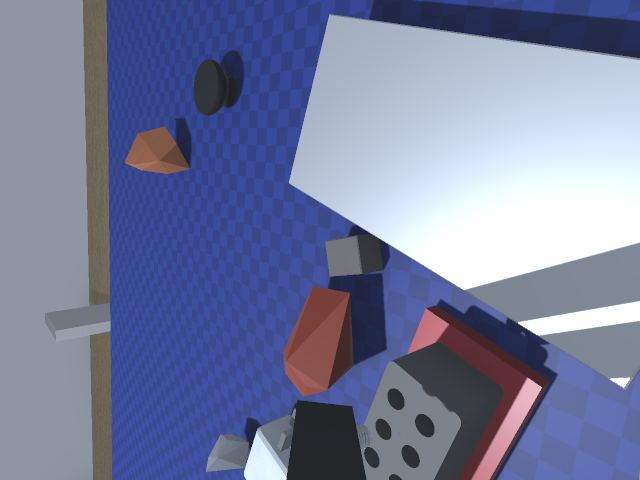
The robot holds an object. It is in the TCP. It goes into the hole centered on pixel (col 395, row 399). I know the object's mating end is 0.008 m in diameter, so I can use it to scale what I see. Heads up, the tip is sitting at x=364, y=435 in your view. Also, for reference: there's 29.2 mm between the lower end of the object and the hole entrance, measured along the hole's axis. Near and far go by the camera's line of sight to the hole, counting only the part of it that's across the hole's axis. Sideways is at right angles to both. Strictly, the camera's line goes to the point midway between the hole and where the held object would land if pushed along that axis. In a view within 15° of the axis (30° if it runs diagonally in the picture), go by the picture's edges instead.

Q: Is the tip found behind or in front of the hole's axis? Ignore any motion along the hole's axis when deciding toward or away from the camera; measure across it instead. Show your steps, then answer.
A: Tip at x=364, y=435, hole at x=395, y=399
Gap along the axis ≈ 29.2 mm
Pushed straight in, it lands at x=411, y=408
Its miss has a component of 9.2 px toward the viewer
Scale that way ≈ 1.73 px/mm
Offset = 9.2 / 1.73 = 5.3 mm
Answer: in front
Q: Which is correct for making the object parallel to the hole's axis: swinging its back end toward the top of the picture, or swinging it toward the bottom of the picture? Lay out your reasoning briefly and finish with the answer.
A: Tip at x=364, y=435
10 mm back along its center line: x=344, y=441
If it were straight, that would be at x=345, y=446
The difference has a component of 5.2 px toward the top of the picture
At about 3.15 px/mm, that's 5.2 / 3.15 = 1.7 mm
Its back end leans asin(1.7 / 10) = 10° that way, so its tip points toward the bottom of the picture
Answer: down
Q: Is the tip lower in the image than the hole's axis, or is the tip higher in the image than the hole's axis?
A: lower
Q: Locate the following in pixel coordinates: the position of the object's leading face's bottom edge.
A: x=368, y=446
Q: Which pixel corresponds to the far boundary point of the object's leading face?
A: x=358, y=438
